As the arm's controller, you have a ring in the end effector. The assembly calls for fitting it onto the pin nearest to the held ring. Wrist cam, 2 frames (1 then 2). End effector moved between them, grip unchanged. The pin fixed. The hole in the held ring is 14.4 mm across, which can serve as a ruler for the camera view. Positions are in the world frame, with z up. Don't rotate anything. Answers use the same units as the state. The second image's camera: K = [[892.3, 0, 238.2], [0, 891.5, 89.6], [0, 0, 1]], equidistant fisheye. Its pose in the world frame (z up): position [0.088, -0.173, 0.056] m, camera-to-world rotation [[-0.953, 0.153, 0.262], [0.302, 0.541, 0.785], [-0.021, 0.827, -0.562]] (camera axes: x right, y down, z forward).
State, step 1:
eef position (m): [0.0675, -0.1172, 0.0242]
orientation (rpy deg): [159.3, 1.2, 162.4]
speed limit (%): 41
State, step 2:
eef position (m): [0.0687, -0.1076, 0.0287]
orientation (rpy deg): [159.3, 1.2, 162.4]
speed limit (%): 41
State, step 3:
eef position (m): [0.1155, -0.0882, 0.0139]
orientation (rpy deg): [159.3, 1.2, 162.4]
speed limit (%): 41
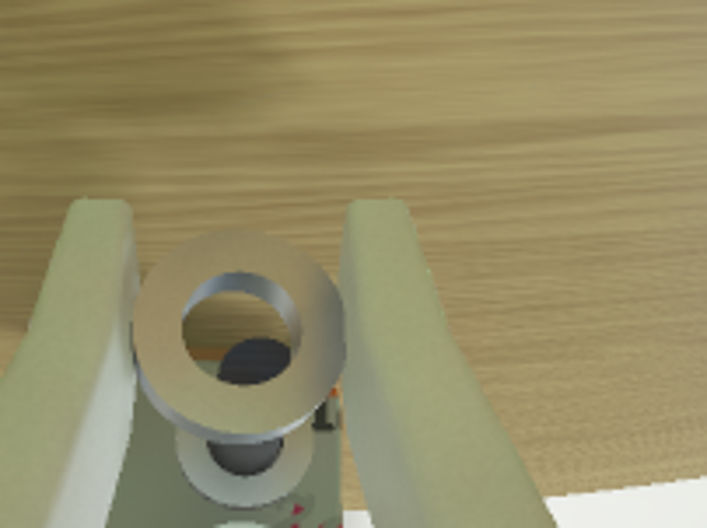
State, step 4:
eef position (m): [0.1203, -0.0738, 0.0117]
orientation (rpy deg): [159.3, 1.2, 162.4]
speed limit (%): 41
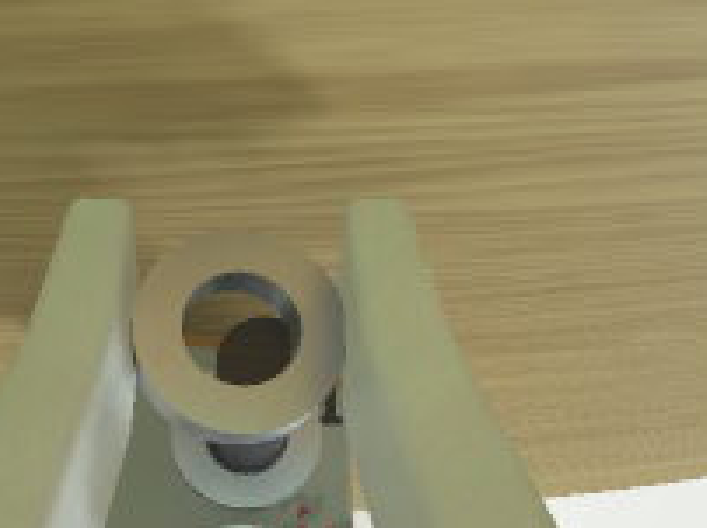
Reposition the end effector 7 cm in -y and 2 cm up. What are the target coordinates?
[0.1203, -0.1438, 0.0317]
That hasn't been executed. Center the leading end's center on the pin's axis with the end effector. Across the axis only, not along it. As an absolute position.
[0.1165, -0.0724, 0.0136]
